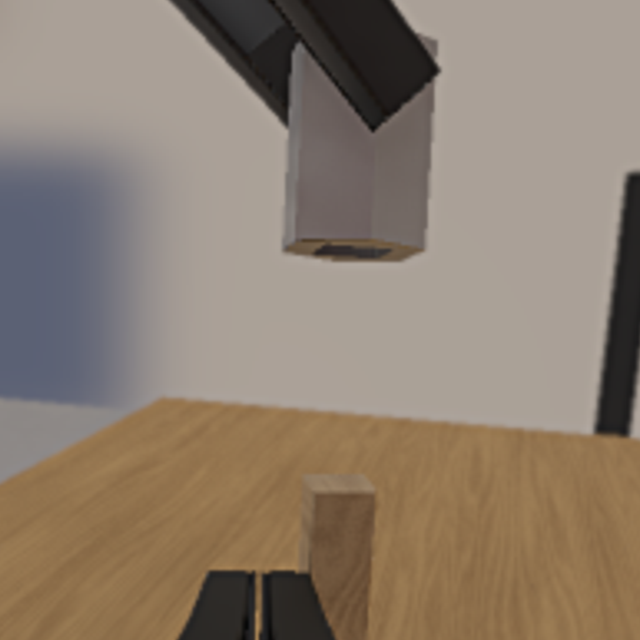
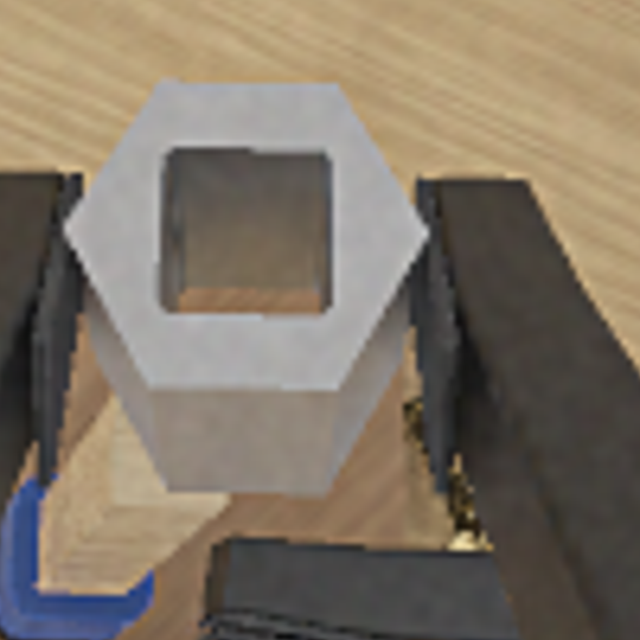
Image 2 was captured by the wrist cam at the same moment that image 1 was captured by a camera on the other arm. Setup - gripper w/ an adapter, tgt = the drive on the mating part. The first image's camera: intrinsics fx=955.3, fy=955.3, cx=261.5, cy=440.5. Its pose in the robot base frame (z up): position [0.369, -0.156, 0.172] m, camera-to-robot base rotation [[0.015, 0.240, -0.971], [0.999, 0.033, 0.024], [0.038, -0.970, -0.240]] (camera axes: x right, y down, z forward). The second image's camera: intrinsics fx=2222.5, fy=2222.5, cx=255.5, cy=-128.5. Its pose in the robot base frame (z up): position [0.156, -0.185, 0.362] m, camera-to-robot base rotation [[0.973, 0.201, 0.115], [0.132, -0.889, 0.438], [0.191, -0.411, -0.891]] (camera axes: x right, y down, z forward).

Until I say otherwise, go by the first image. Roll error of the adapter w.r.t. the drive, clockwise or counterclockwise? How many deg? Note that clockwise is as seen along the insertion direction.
0 deg

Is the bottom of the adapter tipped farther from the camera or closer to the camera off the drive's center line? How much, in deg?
Closer, 11 deg

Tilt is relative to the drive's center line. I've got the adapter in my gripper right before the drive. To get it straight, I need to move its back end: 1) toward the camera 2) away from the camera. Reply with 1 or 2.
1
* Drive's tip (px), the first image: (338, 482)
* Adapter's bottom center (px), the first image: (351, 252)
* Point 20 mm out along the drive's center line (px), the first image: (344, 382)
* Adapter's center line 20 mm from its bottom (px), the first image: (357, 143)
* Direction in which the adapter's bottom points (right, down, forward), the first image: [-0.05, 1.00, 0.04]
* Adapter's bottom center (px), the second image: (248, 359)
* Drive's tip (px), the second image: (170, 446)
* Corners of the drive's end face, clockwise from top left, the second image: (115, 384), (229, 391), (226, 509), (110, 503)
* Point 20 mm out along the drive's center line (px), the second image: (201, 410)
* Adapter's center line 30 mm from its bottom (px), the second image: (246, 260)
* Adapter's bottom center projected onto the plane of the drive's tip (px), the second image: (171, 448)
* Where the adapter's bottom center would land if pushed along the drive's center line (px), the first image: (338, 482)
